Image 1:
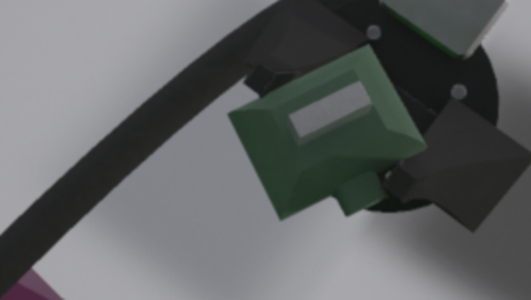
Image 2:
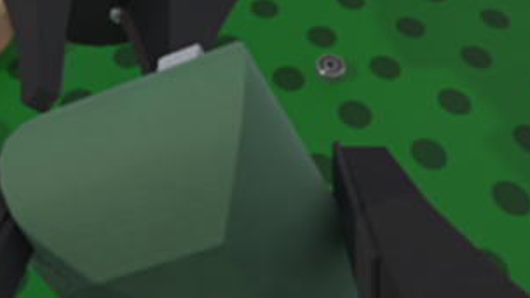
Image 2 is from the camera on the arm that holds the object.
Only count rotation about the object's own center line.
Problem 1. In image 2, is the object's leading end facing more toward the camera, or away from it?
away
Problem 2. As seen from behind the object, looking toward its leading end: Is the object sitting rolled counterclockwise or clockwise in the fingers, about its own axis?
counterclockwise
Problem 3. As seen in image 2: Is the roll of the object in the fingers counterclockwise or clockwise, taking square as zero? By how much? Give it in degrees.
25 degrees counterclockwise
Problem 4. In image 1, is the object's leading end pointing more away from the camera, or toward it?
toward
